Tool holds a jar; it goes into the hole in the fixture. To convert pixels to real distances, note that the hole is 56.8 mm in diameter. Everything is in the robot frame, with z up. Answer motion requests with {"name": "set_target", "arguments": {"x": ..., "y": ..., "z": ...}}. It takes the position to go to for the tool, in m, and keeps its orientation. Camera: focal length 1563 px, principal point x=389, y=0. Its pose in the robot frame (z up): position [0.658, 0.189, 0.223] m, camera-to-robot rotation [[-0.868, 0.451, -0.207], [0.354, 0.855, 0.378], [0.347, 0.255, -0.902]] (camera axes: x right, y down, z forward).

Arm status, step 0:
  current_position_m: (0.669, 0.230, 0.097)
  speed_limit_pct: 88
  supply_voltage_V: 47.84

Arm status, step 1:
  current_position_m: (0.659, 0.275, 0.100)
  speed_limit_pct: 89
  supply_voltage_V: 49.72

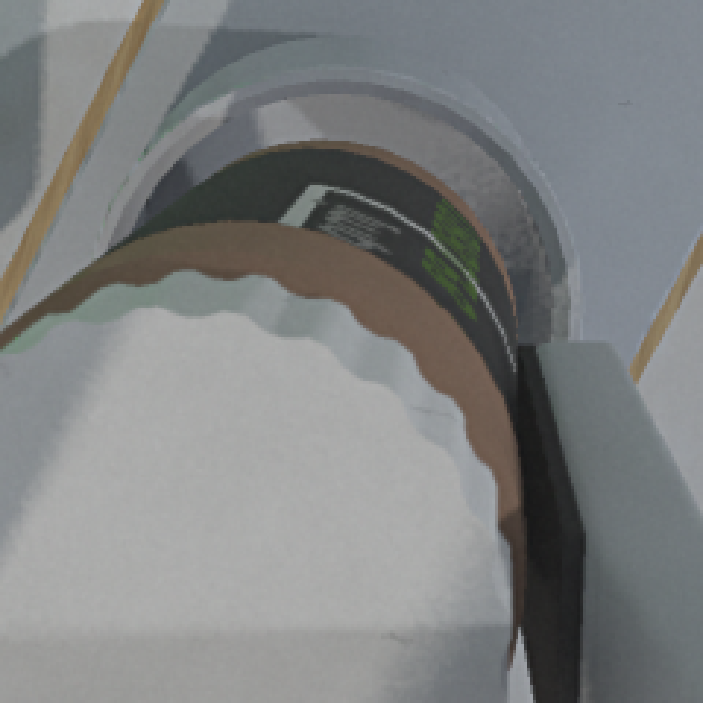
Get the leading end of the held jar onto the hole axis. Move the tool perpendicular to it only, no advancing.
{"name": "set_target", "arguments": {"x": 0.658, "y": 0.276, "z": 0.101}}
